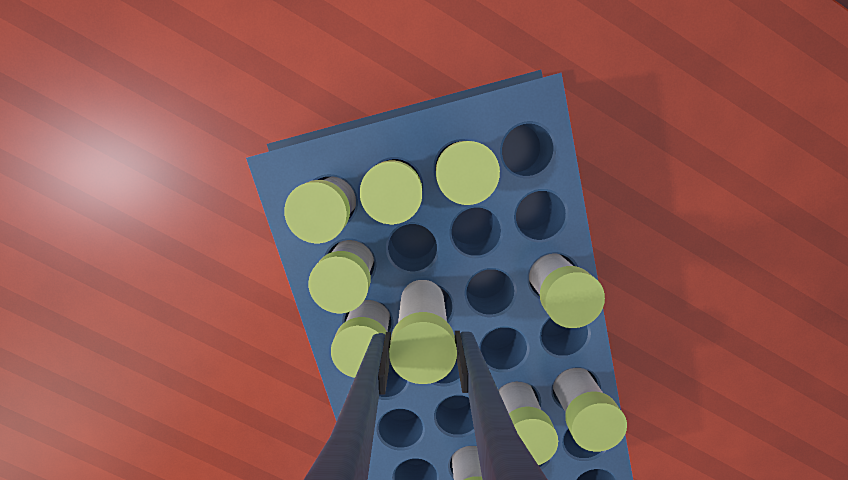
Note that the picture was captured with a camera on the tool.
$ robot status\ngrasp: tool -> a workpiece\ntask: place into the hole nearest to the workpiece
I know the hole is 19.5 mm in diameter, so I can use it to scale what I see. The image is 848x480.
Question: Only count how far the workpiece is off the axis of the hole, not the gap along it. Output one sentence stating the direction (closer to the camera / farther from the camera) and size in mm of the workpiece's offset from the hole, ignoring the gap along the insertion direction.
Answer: The workpiece is 5 mm closer to the camera.
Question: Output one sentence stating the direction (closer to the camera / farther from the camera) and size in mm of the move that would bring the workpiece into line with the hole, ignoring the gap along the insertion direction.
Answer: Move it 5 mm farther from the camera.
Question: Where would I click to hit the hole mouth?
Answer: (428, 308)
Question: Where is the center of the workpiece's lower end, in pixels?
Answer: (422, 299)
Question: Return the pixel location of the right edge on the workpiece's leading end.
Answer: (441, 298)
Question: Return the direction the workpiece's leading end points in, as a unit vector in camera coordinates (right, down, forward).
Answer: [0.00, -0.24, 0.97]
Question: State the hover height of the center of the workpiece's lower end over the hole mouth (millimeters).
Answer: 2
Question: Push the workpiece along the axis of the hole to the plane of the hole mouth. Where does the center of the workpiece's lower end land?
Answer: (422, 297)
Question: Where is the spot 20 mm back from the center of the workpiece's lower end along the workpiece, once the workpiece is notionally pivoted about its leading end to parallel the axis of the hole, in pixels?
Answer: (422, 318)
